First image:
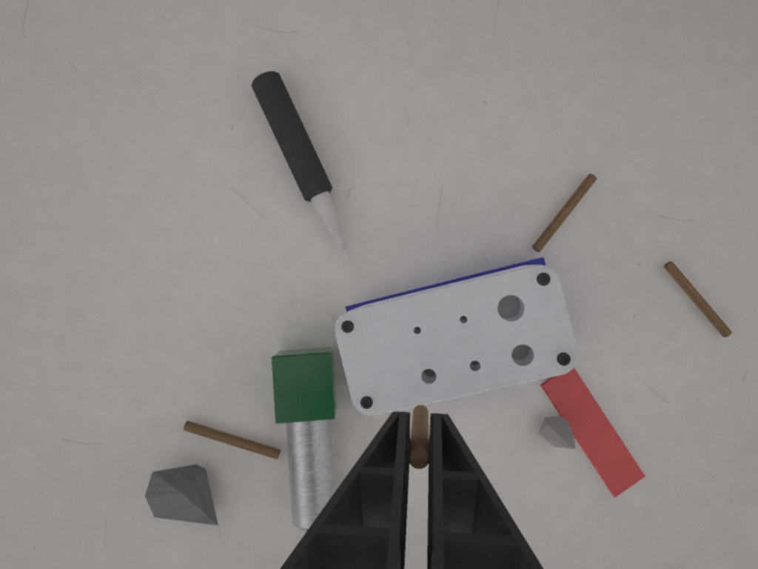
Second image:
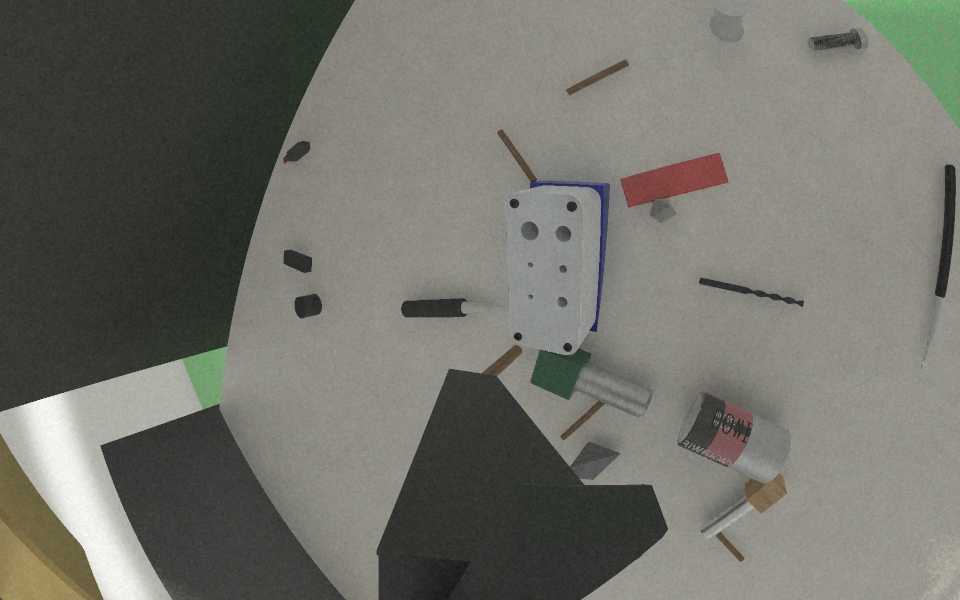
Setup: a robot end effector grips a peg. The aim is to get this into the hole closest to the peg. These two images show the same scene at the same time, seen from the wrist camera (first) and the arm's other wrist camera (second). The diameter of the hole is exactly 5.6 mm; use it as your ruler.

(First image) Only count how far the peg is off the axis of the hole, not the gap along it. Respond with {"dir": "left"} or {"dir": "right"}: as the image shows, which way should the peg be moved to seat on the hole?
{"dir": "left"}
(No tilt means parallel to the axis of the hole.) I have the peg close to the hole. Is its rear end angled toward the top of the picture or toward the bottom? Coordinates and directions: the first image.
Top
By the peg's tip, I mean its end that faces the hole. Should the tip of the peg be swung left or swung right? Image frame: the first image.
It should be swung right.
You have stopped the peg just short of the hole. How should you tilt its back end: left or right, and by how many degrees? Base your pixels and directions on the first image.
Left, 4°
